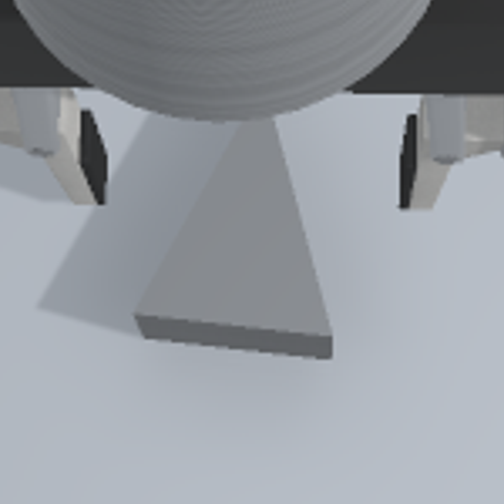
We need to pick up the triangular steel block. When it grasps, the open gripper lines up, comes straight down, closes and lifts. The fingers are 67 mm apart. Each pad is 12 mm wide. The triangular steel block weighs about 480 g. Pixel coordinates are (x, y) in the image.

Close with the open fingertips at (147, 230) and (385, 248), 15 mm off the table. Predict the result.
It's held firmly, and lifts cleanly.
